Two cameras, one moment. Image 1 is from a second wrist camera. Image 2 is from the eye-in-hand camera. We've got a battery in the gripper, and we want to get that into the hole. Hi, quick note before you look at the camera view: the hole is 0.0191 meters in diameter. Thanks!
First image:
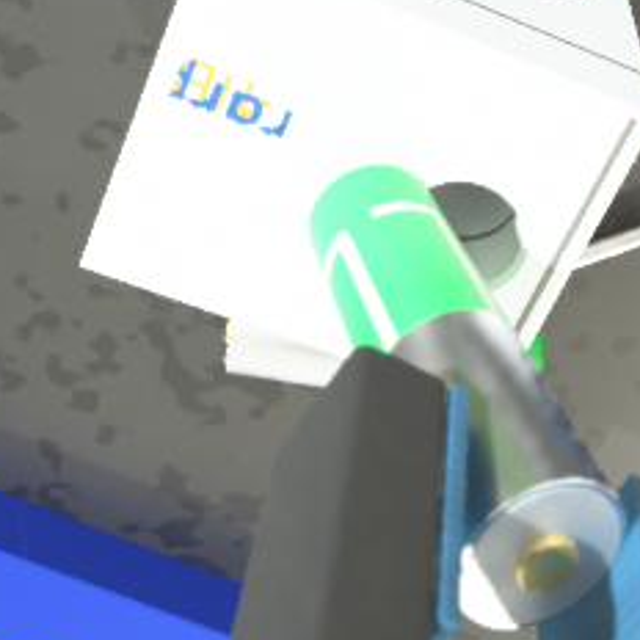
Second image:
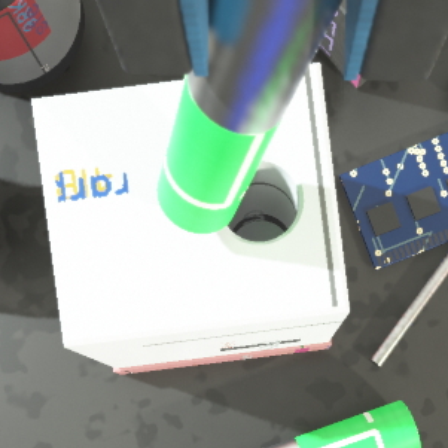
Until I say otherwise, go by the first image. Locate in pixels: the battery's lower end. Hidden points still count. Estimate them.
(369, 219)
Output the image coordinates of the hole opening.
(459, 239)
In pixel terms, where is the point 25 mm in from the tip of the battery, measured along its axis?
(421, 319)
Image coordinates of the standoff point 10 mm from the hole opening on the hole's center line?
(457, 279)
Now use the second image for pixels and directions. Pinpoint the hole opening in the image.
(258, 199)
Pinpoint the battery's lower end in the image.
(196, 197)
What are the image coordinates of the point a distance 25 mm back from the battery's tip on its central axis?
(223, 127)
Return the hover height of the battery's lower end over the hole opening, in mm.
4.3
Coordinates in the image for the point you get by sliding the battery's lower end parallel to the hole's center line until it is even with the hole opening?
(198, 204)
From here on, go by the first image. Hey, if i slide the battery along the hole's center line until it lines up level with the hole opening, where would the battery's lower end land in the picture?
(372, 203)
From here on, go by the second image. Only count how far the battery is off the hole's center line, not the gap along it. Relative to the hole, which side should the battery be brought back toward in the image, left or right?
Right
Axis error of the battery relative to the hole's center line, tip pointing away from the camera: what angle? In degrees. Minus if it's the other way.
-8.1
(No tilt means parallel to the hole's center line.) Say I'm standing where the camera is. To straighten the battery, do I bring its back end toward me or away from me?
Toward
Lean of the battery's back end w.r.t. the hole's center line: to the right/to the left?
Right
